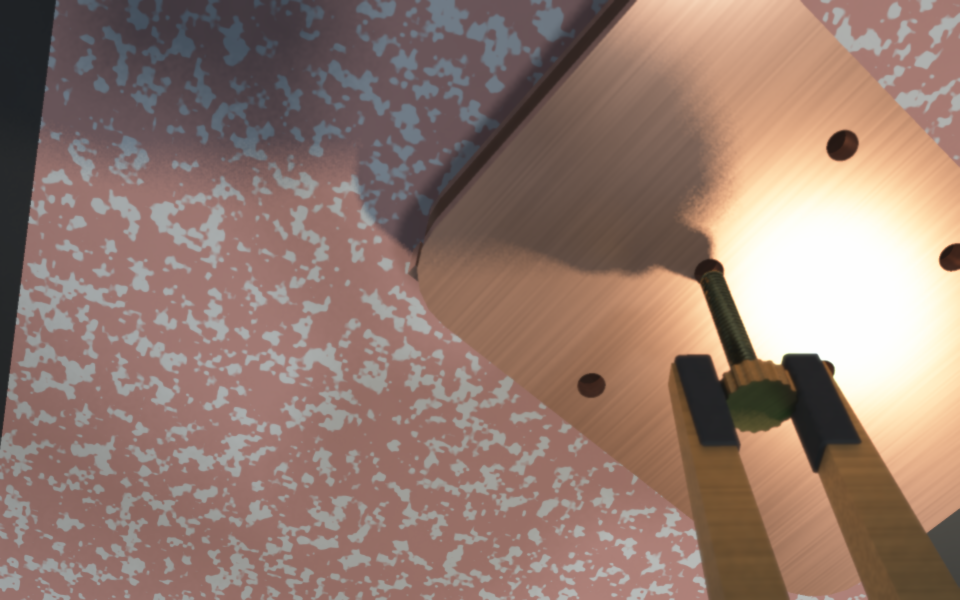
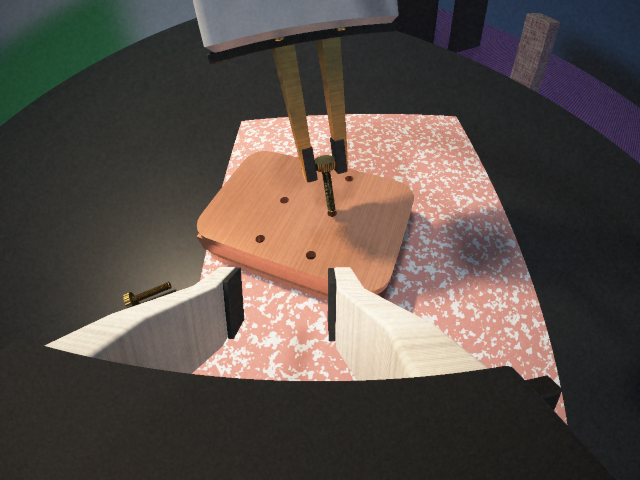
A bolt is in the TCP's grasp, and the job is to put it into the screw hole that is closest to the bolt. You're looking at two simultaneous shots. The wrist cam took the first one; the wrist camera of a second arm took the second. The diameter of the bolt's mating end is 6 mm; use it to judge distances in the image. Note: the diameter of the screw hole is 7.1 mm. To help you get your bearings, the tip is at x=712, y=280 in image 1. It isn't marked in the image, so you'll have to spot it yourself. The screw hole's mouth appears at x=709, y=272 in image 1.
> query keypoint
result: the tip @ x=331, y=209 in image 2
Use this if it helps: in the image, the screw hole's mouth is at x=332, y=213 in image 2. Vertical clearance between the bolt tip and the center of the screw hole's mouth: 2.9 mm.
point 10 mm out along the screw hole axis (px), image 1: x=720, y=289
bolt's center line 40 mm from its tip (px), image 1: x=758, y=401
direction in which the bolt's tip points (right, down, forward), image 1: [0.00, -0.60, 0.80]
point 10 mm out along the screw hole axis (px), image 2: x=331, y=204
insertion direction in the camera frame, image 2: [0.05, 0.59, 0.81]
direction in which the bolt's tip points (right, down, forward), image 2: [0.14, 0.75, 0.65]
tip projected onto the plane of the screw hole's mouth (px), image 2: x=331, y=212
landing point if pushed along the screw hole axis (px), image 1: x=709, y=275

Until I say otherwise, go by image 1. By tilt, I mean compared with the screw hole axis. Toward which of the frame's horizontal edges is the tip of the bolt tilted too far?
Toward the top edge

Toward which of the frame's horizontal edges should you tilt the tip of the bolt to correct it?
Toward the bottom edge

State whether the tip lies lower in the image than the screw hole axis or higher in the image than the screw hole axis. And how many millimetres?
lower, 0.7 mm

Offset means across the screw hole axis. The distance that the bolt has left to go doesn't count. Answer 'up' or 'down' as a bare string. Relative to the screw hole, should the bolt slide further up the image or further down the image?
up

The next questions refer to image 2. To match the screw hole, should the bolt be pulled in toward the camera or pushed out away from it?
Pulled in

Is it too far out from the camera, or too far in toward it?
Too far out from the camera, 0.7 mm.
